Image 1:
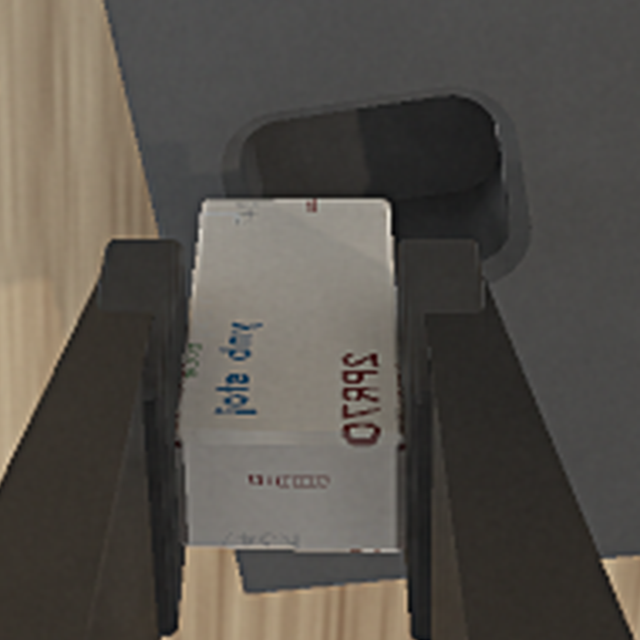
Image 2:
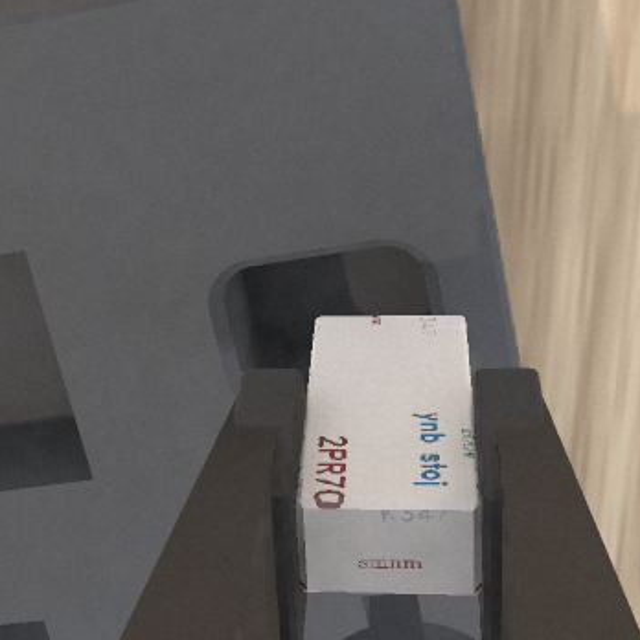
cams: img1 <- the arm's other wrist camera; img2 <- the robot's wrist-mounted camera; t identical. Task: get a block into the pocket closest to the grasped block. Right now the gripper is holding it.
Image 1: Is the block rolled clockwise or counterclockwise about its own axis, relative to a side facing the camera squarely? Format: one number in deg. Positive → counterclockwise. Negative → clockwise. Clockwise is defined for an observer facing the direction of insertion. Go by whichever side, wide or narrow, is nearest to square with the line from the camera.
3
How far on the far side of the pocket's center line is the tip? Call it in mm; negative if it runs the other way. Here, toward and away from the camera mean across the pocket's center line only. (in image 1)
0.6
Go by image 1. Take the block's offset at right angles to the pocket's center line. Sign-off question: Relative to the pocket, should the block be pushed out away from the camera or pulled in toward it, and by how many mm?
In toward the camera, 0.6 mm
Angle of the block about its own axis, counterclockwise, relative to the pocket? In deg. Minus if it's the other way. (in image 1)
-9
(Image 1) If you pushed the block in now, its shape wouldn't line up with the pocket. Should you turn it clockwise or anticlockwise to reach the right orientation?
Turn it anticlockwise.
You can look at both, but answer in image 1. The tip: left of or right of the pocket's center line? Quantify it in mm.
Left, 6.4 mm
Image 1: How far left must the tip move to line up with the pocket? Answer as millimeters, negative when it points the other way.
-6.4
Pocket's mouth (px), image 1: [375, 201]
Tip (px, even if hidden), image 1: [296, 247]
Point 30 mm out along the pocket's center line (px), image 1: [388, 414]
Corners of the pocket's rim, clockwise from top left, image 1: [229, 135], [492, 95], [519, 266], [265, 300]
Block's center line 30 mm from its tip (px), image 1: [290, 477]
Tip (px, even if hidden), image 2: [390, 354]
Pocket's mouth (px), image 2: [329, 329]
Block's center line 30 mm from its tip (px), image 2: [389, 535]
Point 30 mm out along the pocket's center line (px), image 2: [313, 495]
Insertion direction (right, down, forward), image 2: [0.13, -0.39, 0.91]
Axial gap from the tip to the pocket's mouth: 6.4 mm
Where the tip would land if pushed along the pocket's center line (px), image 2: [391, 323]
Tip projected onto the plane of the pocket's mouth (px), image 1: [297, 208]
